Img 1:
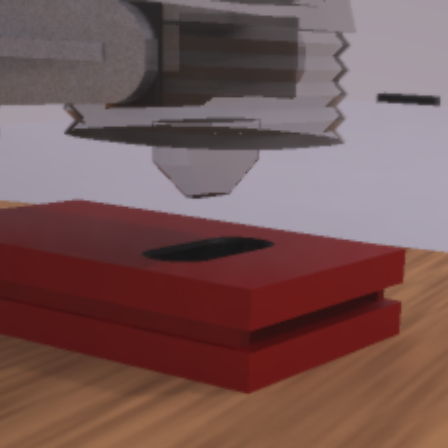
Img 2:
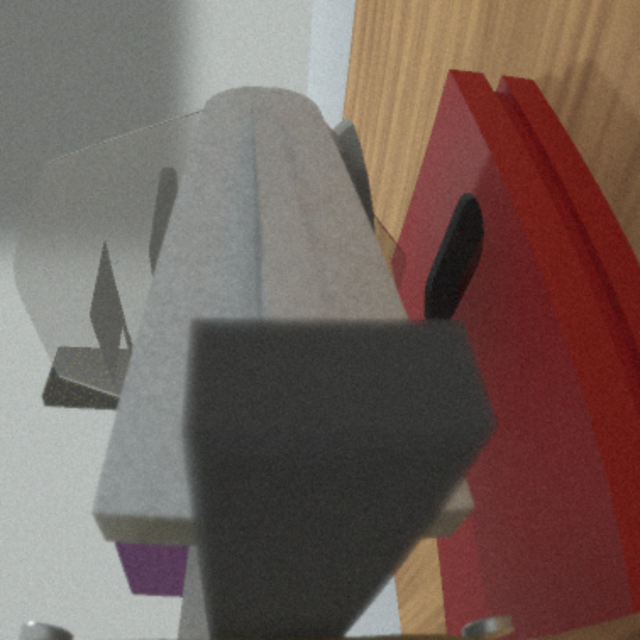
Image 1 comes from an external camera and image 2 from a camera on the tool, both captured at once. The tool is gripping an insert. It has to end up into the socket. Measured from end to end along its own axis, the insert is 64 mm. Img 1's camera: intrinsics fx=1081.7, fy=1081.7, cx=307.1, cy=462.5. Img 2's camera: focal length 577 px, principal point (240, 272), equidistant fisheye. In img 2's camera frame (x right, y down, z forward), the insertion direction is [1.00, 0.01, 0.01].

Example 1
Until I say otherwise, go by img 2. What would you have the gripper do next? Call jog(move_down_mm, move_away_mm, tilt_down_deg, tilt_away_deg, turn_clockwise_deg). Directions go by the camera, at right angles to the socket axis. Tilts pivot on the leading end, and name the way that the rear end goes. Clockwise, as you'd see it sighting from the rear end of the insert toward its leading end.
jog(-1.4, 0.4, 0, 0, 0)

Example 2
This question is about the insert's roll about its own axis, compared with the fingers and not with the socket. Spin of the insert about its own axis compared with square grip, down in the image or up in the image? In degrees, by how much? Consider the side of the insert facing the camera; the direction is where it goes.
Down, 9.2°
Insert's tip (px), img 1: (207, 195)
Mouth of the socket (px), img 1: (210, 248)
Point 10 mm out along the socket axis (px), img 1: (211, 199)
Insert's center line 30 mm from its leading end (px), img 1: (209, 38)
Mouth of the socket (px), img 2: (450, 271)
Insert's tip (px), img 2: (398, 278)
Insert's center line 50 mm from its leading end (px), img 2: (127, 274)
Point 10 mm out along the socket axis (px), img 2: (401, 270)
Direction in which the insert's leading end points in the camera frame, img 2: [1.00, 0.01, 0.01]
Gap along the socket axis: 10.6 mm
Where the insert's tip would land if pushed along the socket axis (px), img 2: (451, 278)
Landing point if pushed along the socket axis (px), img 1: (206, 247)
